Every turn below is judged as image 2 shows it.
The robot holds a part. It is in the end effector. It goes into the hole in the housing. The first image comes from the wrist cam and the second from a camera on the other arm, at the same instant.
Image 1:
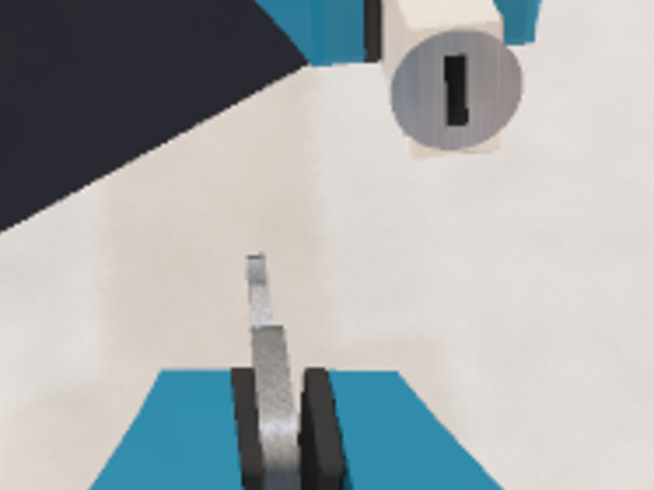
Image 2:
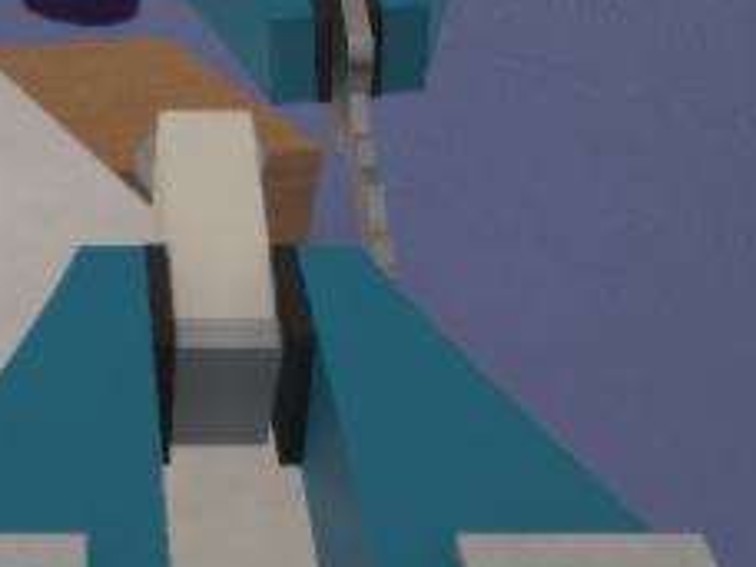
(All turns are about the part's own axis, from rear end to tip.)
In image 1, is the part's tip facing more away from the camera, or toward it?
Away
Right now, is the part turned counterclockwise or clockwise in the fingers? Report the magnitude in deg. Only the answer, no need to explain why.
6° clockwise
